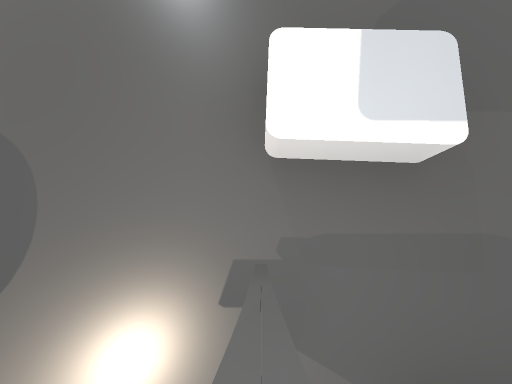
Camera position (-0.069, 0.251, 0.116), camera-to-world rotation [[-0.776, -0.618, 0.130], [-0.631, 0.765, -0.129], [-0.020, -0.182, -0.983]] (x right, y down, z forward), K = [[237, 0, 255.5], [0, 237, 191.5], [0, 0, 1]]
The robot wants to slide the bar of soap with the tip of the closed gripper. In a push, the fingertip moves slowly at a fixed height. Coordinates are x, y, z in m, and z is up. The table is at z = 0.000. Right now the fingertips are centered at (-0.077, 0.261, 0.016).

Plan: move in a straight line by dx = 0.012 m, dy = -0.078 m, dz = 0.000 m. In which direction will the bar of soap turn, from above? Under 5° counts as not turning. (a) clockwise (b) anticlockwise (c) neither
c

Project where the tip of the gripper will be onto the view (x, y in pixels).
(348, 112)

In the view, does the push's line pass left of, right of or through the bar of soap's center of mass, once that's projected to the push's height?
Through it

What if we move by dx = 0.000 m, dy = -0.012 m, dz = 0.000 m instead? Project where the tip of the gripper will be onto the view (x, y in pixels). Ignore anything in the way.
(278, 244)

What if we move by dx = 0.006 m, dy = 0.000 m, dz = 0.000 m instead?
(249, 258)
